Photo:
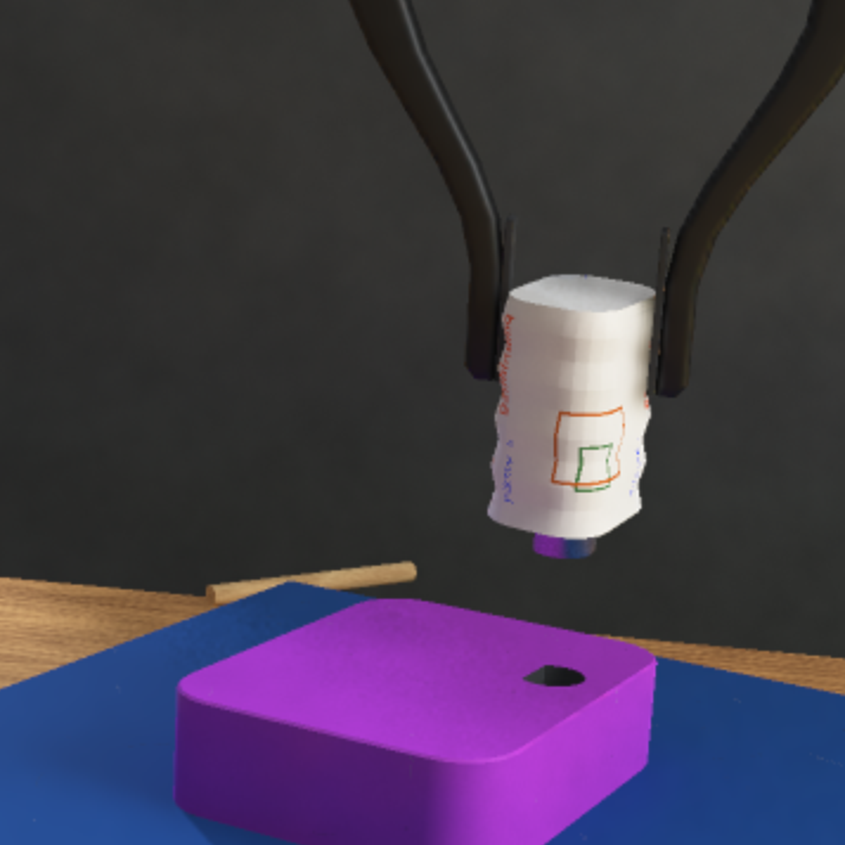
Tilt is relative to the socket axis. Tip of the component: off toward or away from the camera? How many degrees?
Away, 6°
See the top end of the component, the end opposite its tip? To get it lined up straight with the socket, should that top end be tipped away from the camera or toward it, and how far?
Away from the camera, 6 degrees.
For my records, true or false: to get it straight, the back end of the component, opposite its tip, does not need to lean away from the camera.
False
